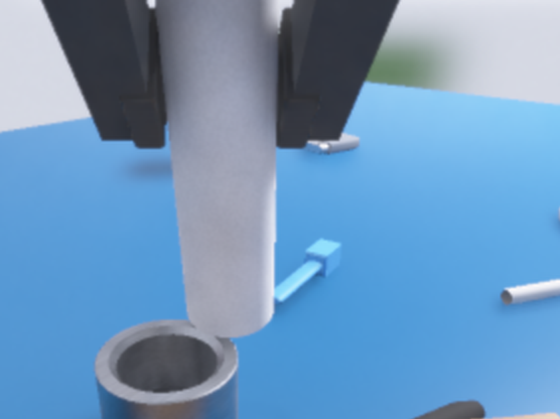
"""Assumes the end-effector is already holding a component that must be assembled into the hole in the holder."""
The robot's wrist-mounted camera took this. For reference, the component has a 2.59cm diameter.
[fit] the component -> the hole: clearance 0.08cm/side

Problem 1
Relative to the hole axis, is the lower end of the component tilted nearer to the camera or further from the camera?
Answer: further
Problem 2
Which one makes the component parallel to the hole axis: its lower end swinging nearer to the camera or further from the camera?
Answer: nearer
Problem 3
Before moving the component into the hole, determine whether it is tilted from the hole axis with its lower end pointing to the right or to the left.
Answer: right
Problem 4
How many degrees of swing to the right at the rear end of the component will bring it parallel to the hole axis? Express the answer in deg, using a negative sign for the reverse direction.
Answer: 2
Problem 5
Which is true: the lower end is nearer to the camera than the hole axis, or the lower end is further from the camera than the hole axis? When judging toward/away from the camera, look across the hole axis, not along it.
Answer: further
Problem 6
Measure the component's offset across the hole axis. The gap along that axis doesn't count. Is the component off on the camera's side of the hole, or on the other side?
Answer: the other side
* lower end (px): (230, 308)
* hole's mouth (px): (166, 355)
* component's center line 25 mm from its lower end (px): (227, 237)
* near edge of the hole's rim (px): (165, 388)
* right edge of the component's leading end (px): (272, 305)
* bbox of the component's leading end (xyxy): [187, 283, 273, 337]
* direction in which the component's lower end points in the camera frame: [0.04, 0.80, 0.60]
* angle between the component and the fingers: 40°
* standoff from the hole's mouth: 2.2 mm
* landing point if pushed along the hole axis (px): (230, 314)
